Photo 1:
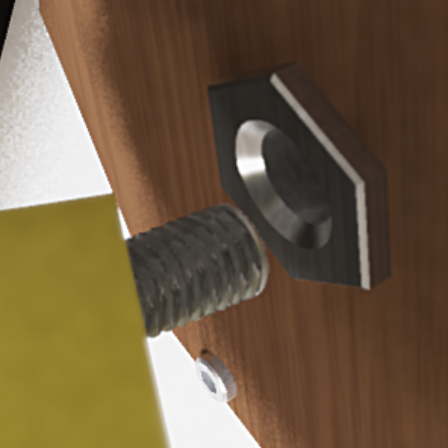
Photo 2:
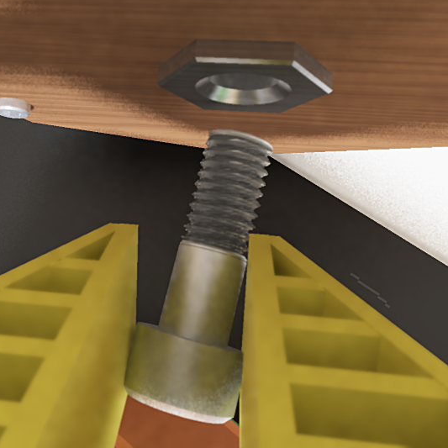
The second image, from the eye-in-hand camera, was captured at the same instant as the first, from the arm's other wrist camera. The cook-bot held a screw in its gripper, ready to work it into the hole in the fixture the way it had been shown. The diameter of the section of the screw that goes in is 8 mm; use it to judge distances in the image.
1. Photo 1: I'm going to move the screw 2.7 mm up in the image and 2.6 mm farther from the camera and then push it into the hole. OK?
No. Swing the screw's tail end 7 deg down in the image and 8 deg farther from the camera, pivoting on its leading end. Then make that move, and push it straight in.
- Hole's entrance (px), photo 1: [281, 185]
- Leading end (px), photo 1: [238, 248]
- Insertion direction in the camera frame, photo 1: [0.85, -0.43, 0.30]
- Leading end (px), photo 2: [240, 139]
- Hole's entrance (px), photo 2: [242, 89]
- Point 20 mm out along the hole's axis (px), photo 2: [234, 250]
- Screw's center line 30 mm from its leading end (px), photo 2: [175, 404]
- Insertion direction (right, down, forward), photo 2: [0.08, -0.96, 0.27]
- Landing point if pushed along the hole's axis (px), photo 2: [243, 79]
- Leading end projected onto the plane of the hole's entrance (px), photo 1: [312, 206]
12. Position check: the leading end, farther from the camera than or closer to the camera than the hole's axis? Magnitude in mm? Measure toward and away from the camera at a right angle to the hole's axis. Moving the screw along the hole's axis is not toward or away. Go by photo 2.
Closer, 3.7 mm
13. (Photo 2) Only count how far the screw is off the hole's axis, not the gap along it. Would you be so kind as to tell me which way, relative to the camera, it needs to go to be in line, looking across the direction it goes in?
Away from the camera
